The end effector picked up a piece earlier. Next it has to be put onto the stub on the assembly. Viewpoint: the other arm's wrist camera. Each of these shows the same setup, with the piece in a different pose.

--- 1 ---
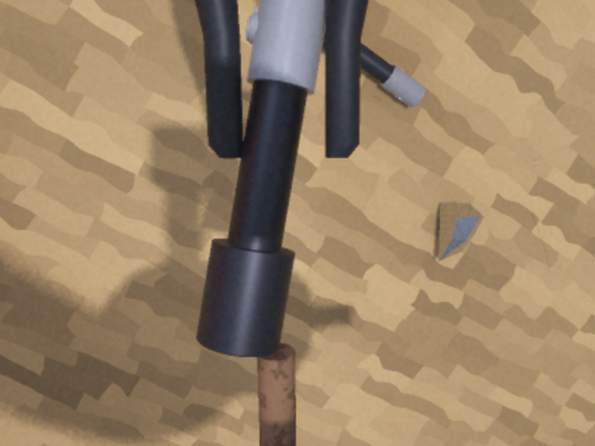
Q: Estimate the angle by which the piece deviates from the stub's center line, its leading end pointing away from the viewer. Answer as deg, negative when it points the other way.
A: -9

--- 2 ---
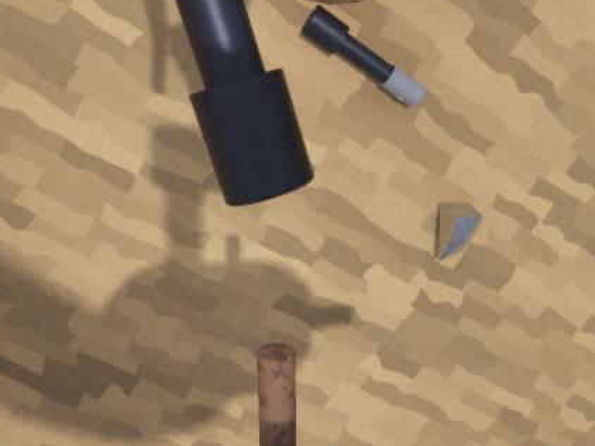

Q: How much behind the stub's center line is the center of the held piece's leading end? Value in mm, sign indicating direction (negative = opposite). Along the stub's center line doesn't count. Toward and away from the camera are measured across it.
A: -3

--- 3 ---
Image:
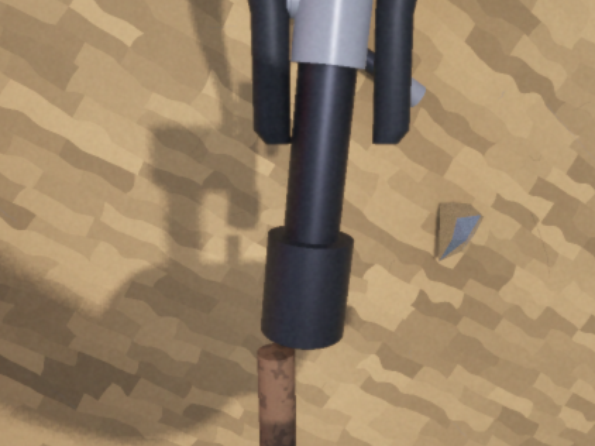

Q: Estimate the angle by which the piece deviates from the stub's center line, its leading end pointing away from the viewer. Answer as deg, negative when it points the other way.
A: 0

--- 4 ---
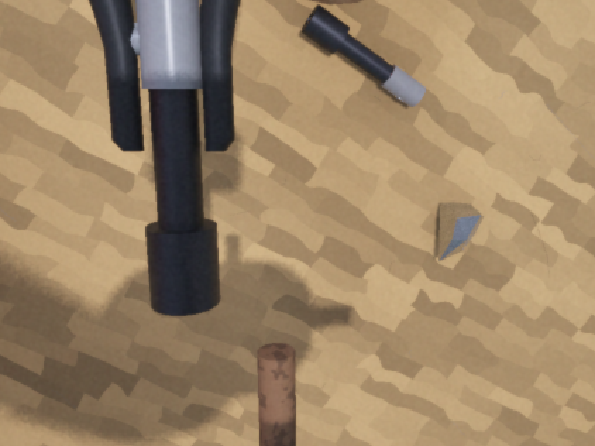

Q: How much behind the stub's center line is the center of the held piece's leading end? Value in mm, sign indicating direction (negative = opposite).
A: 23

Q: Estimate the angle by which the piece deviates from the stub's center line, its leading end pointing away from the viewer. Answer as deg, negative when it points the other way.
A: 0

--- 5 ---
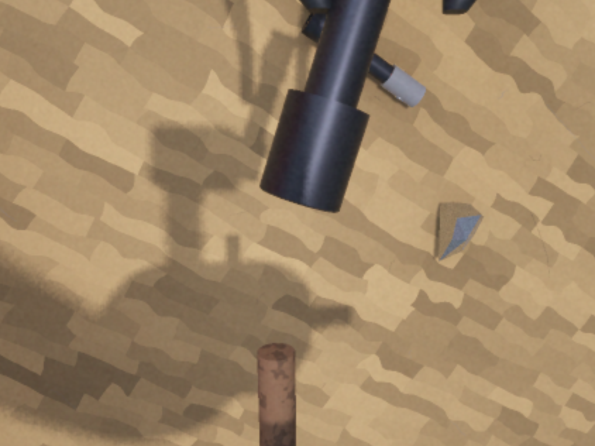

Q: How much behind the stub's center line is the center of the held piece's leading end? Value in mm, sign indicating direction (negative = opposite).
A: 4

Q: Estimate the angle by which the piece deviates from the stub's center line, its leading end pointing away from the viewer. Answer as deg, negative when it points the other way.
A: -5

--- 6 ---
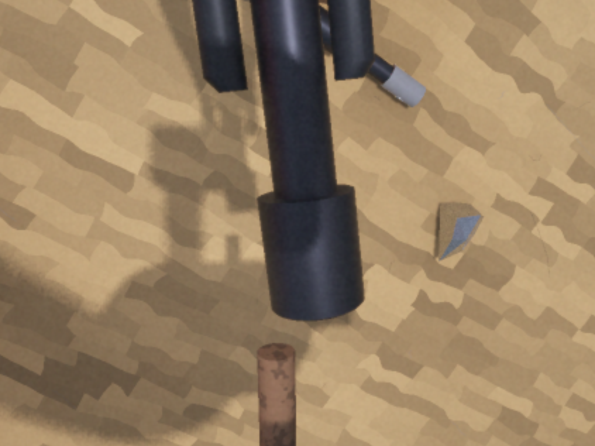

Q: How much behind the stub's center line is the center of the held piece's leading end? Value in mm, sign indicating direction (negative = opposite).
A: -9

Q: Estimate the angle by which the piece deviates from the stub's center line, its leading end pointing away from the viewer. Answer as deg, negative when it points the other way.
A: -1

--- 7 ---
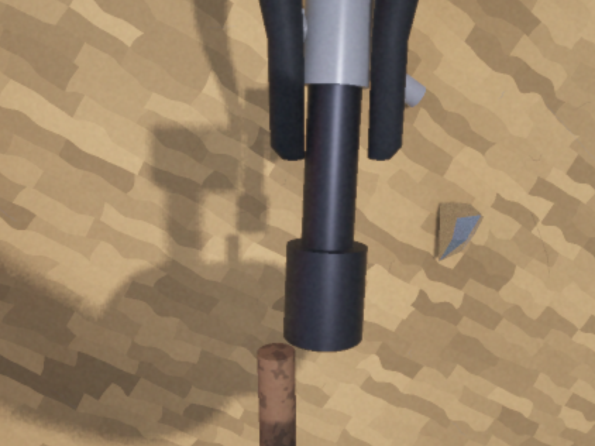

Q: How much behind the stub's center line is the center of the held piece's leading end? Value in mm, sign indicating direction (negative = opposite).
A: 3

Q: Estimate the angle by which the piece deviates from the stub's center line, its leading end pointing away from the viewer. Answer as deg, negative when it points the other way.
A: -5
